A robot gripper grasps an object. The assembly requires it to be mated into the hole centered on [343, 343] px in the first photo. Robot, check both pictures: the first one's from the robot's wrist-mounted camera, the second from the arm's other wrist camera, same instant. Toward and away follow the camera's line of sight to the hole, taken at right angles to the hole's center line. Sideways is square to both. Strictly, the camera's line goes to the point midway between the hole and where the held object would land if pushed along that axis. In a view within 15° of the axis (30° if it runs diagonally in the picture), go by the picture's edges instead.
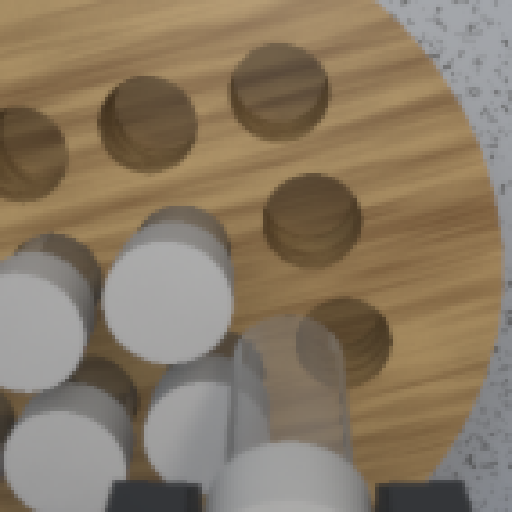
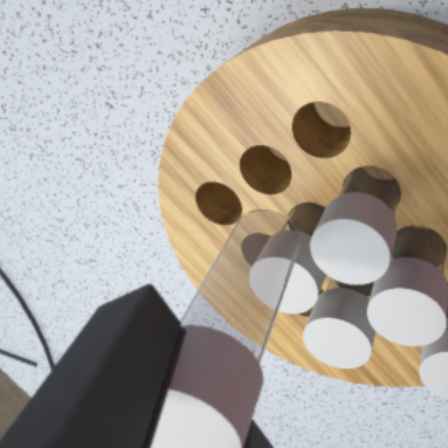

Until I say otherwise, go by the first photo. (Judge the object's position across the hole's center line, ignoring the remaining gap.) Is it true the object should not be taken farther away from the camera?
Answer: No

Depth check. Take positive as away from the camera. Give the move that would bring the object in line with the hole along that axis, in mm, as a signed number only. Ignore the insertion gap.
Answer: +10.2

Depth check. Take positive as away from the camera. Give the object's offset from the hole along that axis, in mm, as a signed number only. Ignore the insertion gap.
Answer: -10.2

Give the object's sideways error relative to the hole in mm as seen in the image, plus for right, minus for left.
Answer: -9.0 mm

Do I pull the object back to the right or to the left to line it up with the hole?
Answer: right

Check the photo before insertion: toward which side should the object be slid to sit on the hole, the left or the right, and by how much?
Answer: The right, 9.0 mm

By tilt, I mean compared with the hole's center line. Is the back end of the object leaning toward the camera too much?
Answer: No
